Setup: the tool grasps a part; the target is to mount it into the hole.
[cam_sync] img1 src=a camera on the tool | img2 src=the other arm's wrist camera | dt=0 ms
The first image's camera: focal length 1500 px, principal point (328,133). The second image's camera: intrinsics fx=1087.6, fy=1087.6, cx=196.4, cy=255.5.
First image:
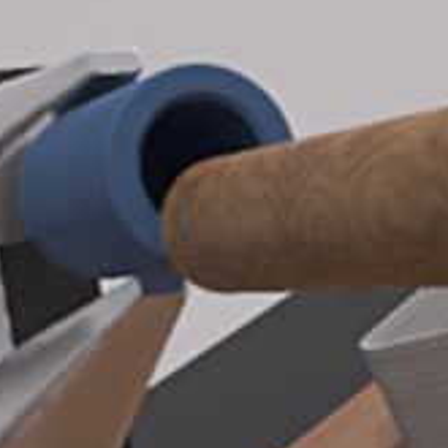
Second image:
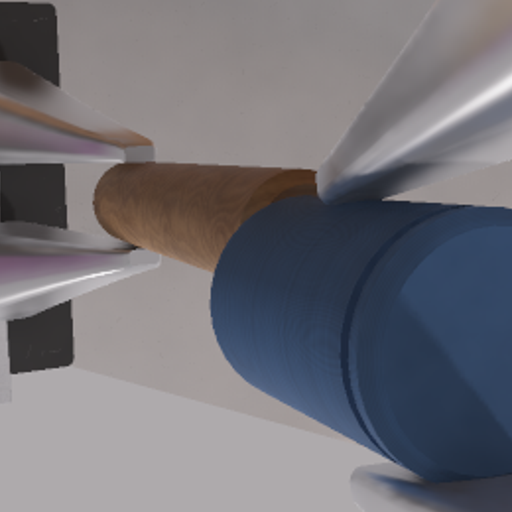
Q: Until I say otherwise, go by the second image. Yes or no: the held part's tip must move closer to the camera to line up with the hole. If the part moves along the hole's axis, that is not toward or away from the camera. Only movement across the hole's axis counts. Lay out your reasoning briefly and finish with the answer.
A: The second image: leading end at (306,235), hole at (306,298)
The first image: leading end at (218,226), hole at (206,164)
Let g be the gap along the axis, d the offset away from the second image's camera, and s the offset downward in the second image
s ≈ -8.1 mm
In the second image it looks 2.3 mm out along the axis: 0.42 g - 0.91 d - 0.06 s = 2.3
In the first image it looks -0.5 mm out along the axis: 0.39 g + 0.91 d - 0.12 s = -0.5
Solving: g = 0.4 mm, d = -1.8 mm
=> no

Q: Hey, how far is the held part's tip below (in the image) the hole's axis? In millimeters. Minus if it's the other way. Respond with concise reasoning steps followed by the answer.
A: Leading end at (306,235), hole at (306,298)
Gap along the axis ≈ 0.3 mm
Pushed straight in, it lands at (307,235)
Its miss has a component of 61.1 px up in the image
Scale that way ≈ 7.55 px/mm
Offset = 61.1 / 7.55 = 8.1 mm
=> -8.1

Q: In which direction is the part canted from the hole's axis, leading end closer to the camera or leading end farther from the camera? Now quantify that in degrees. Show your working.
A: Leading end at (306,235)
50 mm back along its center line: (196,213)
If it were straight, that would be at (191,218)
The difference has a component of 3.3 px farther from the camera
At about 5.4 px/mm, that's 3.3 / 5.4 = 0.6 mm
Its rear end leans asin(0.6 / 50) = 1° that way, so its leading end points closer to the camera
=> 1° closer

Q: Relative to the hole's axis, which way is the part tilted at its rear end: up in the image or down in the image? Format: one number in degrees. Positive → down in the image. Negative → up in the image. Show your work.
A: Leading end at (306,235)
50 mm back along its center line: (196,213)
If it were straight, that would be at (191,218)
The difference has a component of 5.3 px up in the image
At about 5.68 px/mm, that's 5.3 / 5.68 = 0.9 mm
Its rear end leans asin(0.9 / 50) = 1° that way, so its leading end points down in the image
=> -1
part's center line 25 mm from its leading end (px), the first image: (304,215)
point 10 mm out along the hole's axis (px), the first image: (236,156)
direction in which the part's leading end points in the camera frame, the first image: [-0.46, 0.11, 0.88]
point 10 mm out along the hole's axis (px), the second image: (277,290)
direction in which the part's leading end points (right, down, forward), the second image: [0.29, 0.09, -0.95]
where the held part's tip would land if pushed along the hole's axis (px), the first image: (217,227)
